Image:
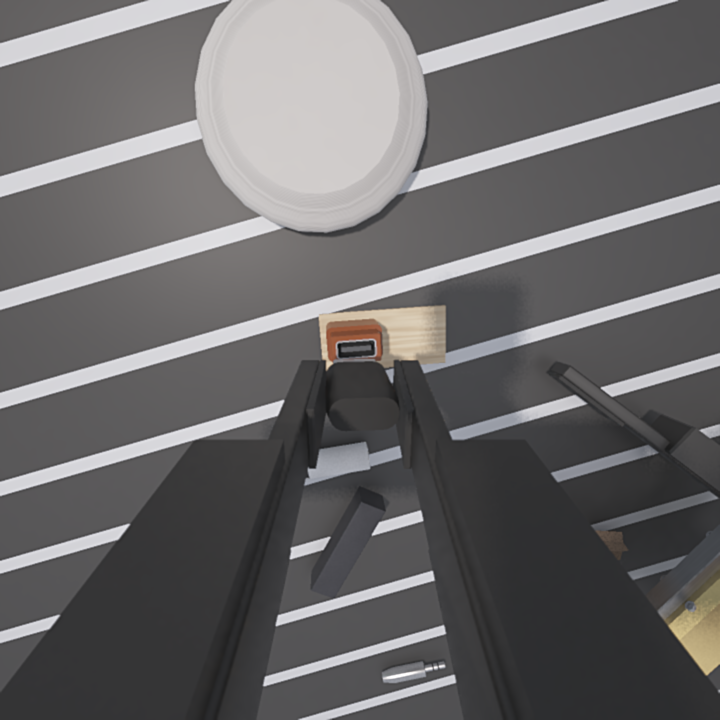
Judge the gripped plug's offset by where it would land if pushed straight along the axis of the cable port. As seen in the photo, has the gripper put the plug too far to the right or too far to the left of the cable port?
It has put it too far to the left.
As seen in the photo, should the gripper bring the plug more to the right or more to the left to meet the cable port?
It should bring it more to the right.
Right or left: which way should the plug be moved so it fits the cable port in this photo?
right
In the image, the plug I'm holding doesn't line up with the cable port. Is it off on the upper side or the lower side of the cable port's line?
lower
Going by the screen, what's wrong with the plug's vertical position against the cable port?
It's low
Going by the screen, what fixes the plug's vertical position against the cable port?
Bring it higher
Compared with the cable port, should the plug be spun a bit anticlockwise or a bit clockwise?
anticlockwise
